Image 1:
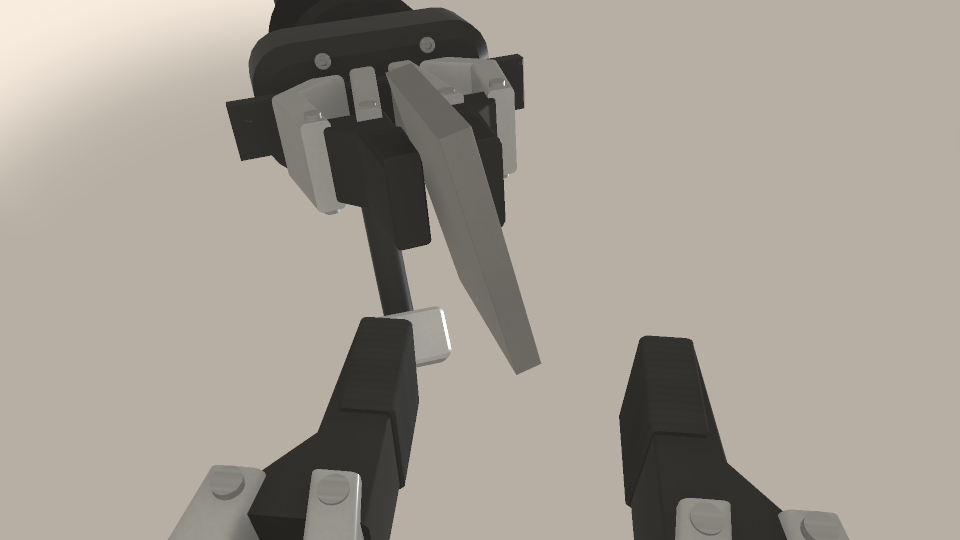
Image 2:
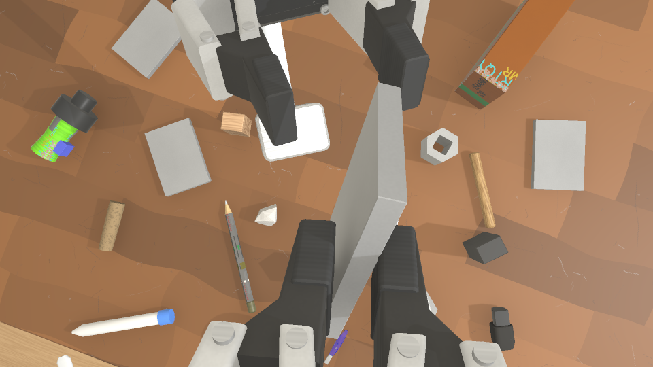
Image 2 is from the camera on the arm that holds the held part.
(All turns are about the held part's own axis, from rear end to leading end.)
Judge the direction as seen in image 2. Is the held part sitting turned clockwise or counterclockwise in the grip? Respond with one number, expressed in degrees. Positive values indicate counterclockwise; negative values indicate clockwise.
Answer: -12

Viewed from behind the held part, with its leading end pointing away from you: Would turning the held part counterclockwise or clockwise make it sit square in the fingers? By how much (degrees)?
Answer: Counterclockwise, 12°

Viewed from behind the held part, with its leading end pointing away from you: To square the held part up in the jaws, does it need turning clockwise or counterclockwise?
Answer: Counterclockwise
